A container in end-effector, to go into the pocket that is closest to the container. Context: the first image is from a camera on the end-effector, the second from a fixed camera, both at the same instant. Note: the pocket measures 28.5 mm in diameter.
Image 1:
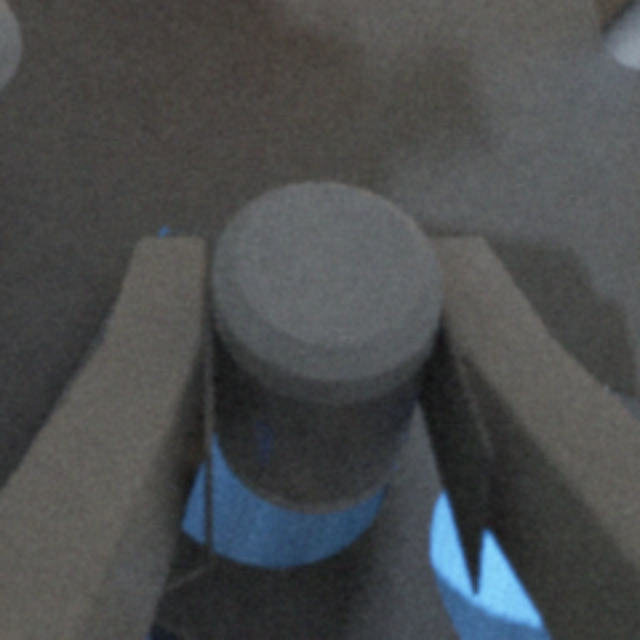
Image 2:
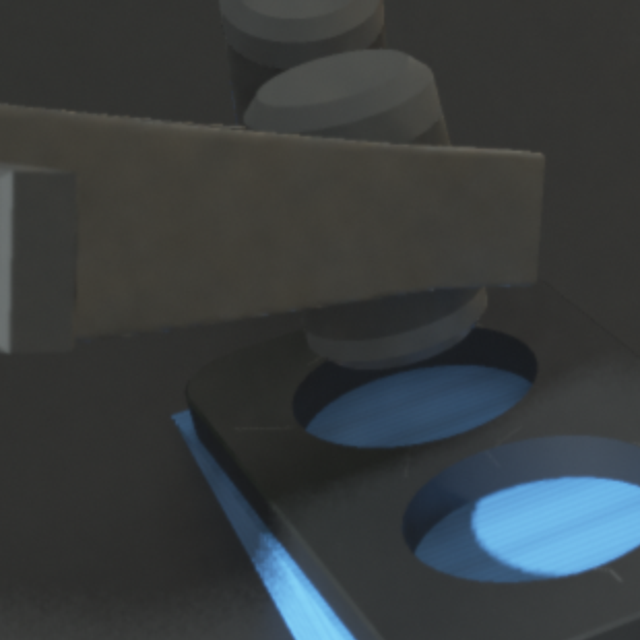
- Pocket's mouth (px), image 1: [268, 432]
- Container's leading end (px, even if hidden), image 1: [307, 424]
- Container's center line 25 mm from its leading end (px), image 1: [325, 291]
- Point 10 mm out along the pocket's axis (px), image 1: [278, 388]
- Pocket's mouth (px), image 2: [414, 383]
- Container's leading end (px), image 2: [402, 335]
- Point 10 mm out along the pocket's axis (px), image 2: [398, 305]
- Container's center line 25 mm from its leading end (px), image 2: [344, 121]
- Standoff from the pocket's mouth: 8 mm
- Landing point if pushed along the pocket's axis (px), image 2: [415, 401]
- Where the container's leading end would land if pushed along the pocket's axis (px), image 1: [297, 460]
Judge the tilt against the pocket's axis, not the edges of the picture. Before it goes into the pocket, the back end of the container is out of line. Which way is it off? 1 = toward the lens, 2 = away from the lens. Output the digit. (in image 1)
1
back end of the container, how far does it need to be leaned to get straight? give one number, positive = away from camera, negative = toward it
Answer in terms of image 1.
+2°
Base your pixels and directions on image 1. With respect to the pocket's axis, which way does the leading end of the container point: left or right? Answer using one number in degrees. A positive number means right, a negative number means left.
+4
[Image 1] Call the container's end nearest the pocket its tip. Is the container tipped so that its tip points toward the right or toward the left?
Its tip points toward the right.
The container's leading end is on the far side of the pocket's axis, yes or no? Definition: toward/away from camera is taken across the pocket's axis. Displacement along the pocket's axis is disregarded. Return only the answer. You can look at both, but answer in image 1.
No
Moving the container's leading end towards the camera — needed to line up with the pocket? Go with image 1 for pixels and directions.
No
